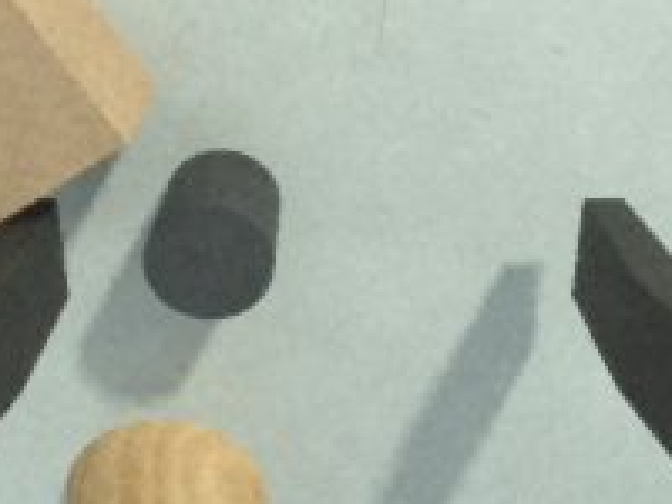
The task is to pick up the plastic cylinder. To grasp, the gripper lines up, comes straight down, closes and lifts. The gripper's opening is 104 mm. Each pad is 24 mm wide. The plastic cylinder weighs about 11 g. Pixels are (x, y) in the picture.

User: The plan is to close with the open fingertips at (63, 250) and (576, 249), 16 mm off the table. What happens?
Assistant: It's held firmly, and lifts cleanly.
